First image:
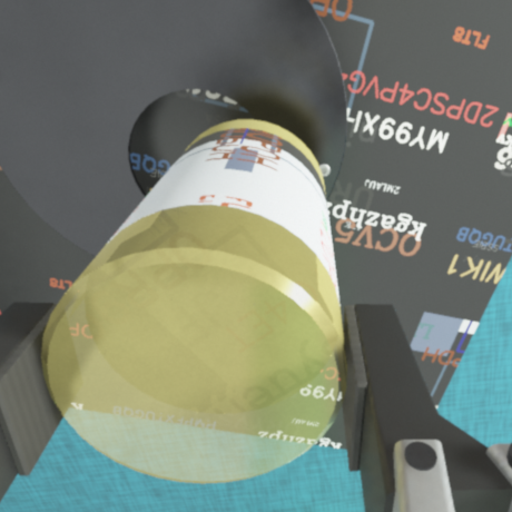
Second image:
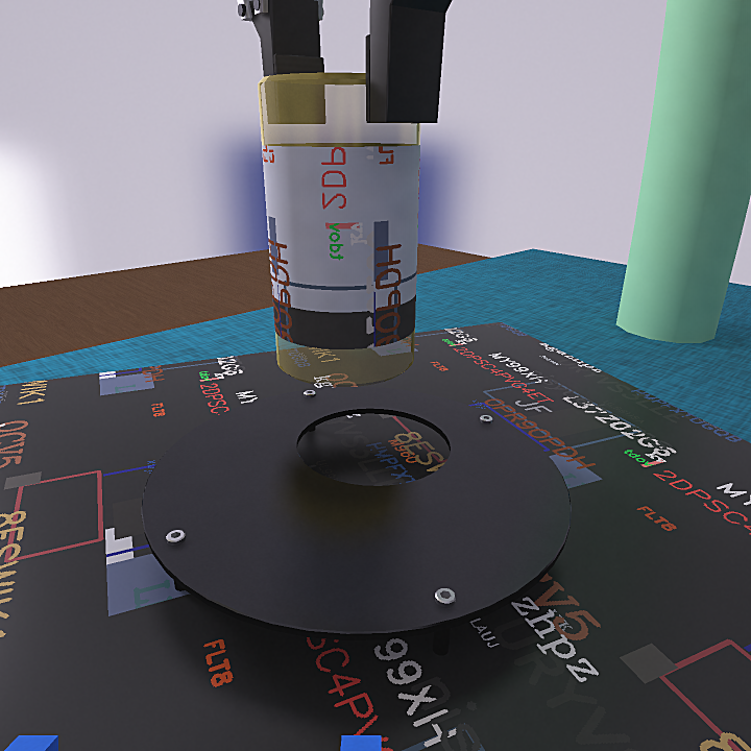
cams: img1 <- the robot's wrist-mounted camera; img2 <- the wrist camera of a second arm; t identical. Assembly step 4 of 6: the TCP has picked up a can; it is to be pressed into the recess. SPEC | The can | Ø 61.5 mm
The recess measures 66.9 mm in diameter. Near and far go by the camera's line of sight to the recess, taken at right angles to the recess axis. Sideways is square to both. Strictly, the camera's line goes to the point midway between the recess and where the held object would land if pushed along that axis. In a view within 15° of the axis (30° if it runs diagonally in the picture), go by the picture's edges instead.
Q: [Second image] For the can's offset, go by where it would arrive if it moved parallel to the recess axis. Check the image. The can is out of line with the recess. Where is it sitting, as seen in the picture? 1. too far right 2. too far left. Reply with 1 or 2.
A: 2
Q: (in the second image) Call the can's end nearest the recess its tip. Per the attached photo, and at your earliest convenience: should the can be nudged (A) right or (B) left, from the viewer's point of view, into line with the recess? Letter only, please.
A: A
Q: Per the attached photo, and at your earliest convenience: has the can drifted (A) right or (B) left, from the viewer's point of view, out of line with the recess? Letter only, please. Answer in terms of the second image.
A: B
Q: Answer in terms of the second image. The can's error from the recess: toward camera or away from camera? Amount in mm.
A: Away from camera, 23.0 mm.
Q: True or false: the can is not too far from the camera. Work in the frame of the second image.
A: False
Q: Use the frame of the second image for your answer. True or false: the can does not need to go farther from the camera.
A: True
